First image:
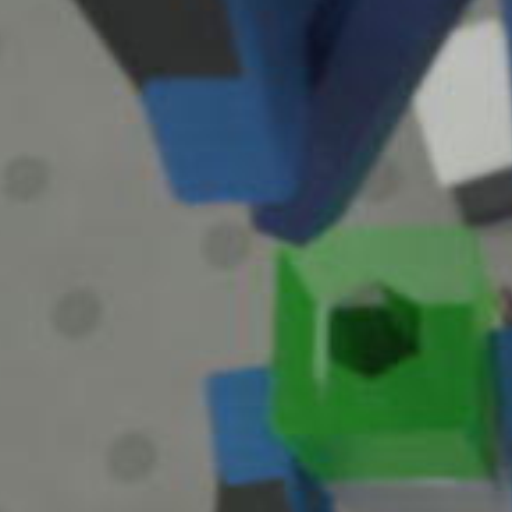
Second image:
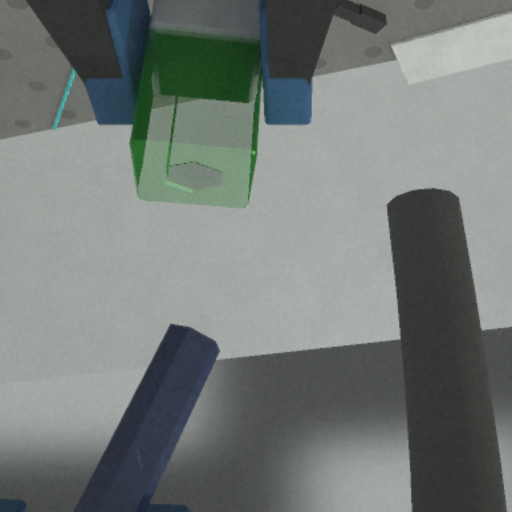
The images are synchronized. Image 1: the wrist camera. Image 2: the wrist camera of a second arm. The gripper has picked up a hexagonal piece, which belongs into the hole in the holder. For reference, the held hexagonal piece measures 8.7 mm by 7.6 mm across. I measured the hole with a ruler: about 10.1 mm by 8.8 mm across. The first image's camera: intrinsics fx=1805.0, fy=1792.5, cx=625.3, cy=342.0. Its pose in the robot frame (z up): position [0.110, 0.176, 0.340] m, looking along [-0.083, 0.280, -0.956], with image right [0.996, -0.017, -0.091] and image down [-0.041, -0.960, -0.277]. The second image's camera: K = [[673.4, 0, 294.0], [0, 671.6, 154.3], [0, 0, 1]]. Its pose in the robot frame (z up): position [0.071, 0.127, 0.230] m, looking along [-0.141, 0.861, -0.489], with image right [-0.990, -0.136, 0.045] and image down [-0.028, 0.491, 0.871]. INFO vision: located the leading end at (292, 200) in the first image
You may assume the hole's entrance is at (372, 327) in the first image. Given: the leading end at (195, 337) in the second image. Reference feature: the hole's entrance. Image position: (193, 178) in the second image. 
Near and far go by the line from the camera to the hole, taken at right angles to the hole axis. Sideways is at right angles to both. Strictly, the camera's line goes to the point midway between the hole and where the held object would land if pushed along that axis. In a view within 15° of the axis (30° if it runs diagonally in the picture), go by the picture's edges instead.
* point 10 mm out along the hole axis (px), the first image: (355, 295)
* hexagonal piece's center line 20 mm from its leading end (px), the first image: (338, 108)
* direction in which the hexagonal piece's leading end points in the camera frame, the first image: [-0.33, 0.26, 0.91]
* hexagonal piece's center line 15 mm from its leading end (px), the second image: (147, 435)
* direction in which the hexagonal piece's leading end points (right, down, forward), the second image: [0.37, -0.78, 0.51]
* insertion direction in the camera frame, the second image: [0.02, -0.87, 0.50]
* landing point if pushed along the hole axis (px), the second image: (209, 189)
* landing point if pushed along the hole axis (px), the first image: (344, 292)
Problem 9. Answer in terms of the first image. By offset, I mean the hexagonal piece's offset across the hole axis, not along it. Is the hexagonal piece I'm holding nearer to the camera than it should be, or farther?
It's farther than it should be.
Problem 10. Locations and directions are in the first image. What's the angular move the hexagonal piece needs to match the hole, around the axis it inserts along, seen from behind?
12 degrees clockwise
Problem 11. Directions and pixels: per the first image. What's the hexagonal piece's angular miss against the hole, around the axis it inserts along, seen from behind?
12 degrees counterclockwise
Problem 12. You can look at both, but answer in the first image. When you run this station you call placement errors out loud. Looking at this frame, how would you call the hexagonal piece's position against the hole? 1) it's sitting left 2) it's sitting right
1
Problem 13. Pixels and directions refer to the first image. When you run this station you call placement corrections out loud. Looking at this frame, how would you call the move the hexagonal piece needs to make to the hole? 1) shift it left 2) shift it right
2
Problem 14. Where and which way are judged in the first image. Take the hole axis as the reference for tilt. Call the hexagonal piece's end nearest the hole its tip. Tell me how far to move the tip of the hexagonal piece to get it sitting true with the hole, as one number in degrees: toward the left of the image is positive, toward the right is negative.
-18°
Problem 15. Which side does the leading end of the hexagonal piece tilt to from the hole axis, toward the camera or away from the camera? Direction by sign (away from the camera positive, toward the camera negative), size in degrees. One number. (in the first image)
+11
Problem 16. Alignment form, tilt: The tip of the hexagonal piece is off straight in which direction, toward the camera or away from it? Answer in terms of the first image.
The tip is off straight by 11° away from the camera.
